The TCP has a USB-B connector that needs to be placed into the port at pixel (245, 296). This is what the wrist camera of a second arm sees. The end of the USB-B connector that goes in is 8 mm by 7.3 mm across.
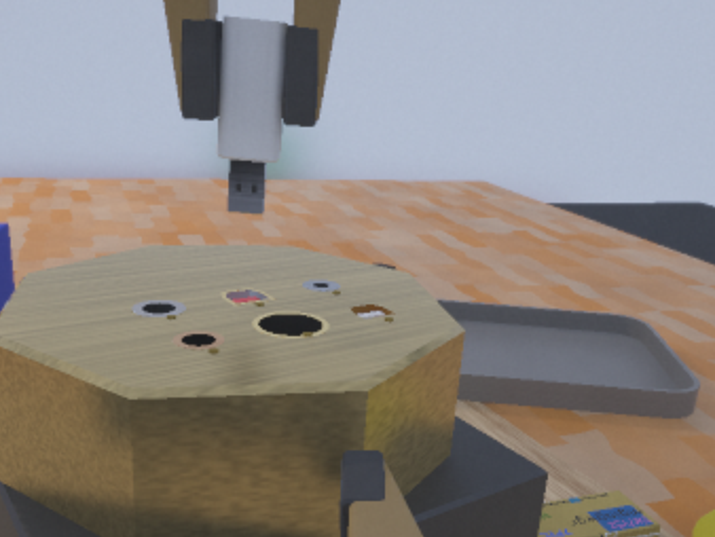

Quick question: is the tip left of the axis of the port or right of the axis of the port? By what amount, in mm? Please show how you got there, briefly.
Tip at (246, 210), port at (245, 296)
Gap along the axis ≈ 18.2 mm
Pushed straight in, it lands at (245, 286)
Its miss has a component of 0.2 px left
Scale that way ≈ 4.33 px/mm
Offset = 0.2 / 4.33 = 0.0 mm
=> 0.0 mm
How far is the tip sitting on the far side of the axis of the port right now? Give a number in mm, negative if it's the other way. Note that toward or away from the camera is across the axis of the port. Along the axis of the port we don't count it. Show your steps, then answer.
Tip at (246, 210), port at (245, 296)
Gap along the axis ≈ 18.2 mm
Pushed straight in, it lands at (245, 286)
Its miss has a component of 9.8 px away from the camera
Scale that way ≈ 1.31 px/mm
Offset = 9.8 / 1.31 = 7.5 mm
=> 7.5
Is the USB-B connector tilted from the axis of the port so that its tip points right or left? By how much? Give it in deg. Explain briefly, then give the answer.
Tip at (246, 210)
30 mm back along its center line: (253, 74)
If it were straight, that would be at (248, 73)
The difference has a component of 5.3 px right
At about 4.66 px/mm, that's 5.3 / 4.66 = 1.1 mm
Its top leans asin(1.1 / 30) = 2° that way, so its tip points left
=> 2° left
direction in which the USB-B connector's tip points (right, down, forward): [-0.10, 0.94, 0.31]
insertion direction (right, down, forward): [-0.06, 0.94, 0.34]
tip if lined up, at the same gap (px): (246, 217)
